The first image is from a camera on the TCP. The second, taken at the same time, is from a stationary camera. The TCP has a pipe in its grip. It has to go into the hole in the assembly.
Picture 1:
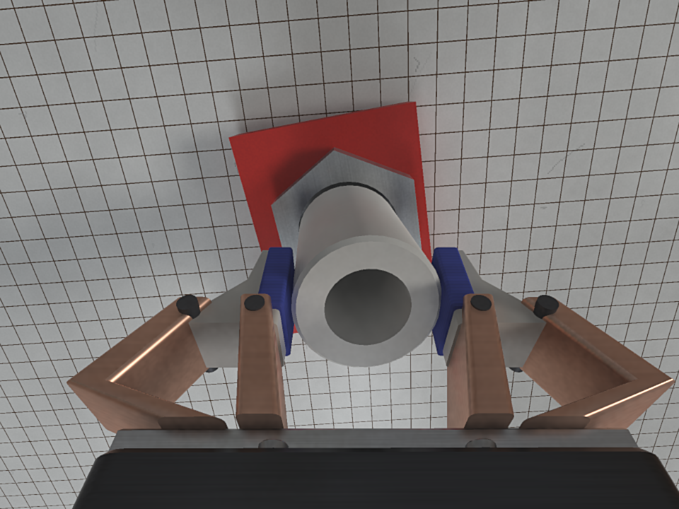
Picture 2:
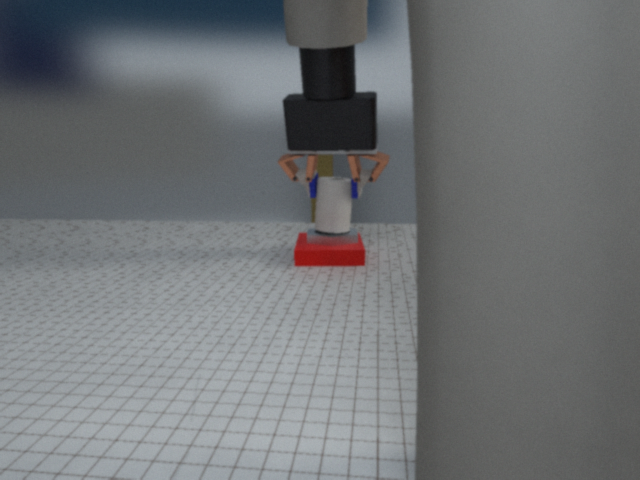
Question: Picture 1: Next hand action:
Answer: Swing the pipe's tail end 4° left, pivoting on its leading end. Then push it straight in.
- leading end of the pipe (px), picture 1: (349, 234)
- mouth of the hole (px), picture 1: (348, 231)
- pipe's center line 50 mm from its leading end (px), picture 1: (365, 298)
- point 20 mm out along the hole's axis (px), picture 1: (349, 250)
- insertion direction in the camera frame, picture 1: [-0.01, -0.38, 0.93]
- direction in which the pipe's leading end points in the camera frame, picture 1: [-0.08, -0.38, 0.92]
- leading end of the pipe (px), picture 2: (332, 228)
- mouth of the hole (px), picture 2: (332, 231)
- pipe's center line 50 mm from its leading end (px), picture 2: (335, 183)
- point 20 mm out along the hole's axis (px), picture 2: (332, 213)
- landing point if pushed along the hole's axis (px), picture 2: (332, 231)
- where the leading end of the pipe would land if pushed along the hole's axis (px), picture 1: (348, 232)
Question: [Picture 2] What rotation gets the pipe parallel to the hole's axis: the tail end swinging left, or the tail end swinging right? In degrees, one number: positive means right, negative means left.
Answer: -4
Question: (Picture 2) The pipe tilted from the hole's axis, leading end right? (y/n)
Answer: no
